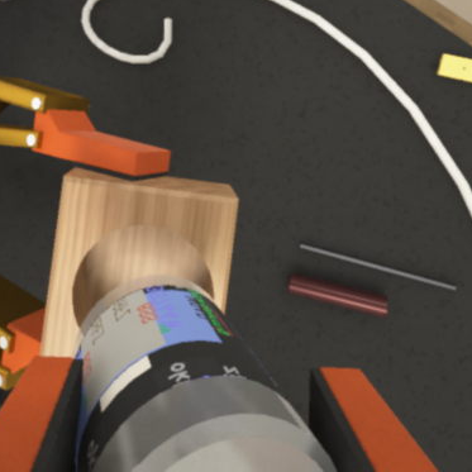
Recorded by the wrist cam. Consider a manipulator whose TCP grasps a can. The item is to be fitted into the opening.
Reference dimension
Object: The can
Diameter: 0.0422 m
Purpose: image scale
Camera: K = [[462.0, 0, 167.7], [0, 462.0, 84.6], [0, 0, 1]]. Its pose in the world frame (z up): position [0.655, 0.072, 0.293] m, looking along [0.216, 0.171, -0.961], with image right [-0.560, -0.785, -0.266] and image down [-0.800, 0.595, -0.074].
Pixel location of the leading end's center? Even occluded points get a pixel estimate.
(150, 351)
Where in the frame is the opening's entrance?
(143, 296)
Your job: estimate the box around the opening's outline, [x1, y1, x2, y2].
[71, 225, 214, 369]
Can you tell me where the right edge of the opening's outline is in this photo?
(213, 305)
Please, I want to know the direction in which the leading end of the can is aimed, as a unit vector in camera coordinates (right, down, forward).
[-0.24, 0.00, 0.97]
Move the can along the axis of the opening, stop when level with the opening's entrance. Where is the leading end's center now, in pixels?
(155, 297)
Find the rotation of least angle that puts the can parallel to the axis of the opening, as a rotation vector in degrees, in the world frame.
[-11, 10, 0]
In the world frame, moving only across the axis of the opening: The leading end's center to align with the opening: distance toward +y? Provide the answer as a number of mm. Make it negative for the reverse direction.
3
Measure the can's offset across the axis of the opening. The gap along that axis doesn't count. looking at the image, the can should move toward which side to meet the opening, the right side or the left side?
the left side
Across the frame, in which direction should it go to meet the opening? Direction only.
left
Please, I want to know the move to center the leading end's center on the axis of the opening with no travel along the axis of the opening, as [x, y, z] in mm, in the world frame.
[2.6, 3.1, 1.1]
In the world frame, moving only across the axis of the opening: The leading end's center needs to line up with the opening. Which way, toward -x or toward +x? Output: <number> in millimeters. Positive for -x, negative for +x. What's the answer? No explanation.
-3
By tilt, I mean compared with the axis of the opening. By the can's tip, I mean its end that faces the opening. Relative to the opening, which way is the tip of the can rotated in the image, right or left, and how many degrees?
Left, 14.4 degrees
